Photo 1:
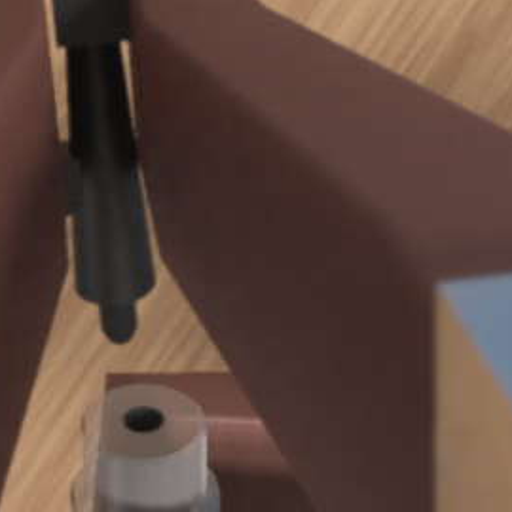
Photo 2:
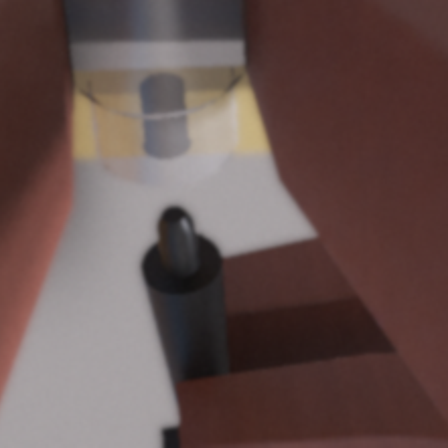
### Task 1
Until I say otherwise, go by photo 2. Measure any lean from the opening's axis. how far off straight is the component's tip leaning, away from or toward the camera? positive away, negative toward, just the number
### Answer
-3°
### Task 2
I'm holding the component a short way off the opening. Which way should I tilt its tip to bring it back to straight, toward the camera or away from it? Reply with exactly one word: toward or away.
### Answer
away
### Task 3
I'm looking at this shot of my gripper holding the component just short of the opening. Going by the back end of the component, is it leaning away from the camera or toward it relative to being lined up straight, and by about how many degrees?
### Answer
Away from the camera, 3°
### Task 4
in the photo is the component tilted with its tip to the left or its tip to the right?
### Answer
left
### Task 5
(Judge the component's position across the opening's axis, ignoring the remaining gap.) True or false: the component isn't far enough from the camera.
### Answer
False
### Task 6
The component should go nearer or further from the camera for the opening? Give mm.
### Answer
Nearer, 2.3 mm.
